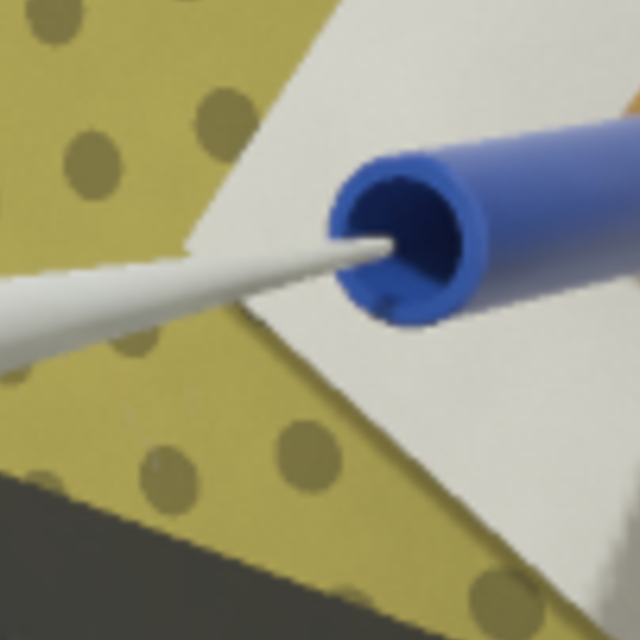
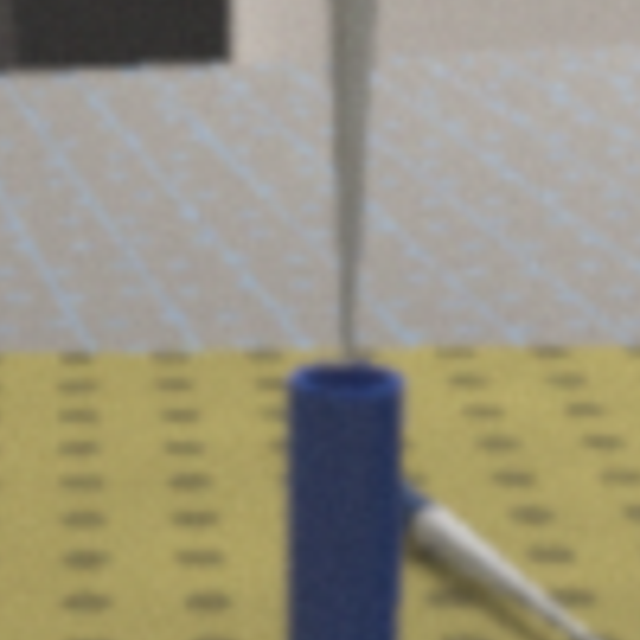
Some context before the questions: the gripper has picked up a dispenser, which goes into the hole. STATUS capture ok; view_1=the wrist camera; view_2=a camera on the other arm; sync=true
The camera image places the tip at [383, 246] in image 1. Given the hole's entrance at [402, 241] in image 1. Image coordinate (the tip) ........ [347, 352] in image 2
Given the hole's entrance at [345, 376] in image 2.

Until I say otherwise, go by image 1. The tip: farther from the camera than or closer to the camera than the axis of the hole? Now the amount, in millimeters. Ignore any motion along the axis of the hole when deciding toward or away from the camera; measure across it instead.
Closer, 0.2 mm
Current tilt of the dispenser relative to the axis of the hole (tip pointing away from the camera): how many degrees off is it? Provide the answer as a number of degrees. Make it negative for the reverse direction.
0
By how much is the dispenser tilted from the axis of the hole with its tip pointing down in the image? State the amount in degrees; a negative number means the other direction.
0
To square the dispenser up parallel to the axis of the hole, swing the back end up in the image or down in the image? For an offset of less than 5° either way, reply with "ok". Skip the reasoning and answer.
ok
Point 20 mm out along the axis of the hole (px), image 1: [234, 275]
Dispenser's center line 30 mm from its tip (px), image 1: [115, 301]
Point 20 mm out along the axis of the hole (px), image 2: [348, 189]
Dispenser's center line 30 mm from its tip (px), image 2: [351, 66]
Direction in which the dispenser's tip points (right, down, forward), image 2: [0.02, 0.97, 0.26]
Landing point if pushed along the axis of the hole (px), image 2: [347, 377]
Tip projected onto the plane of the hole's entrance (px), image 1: [404, 242]
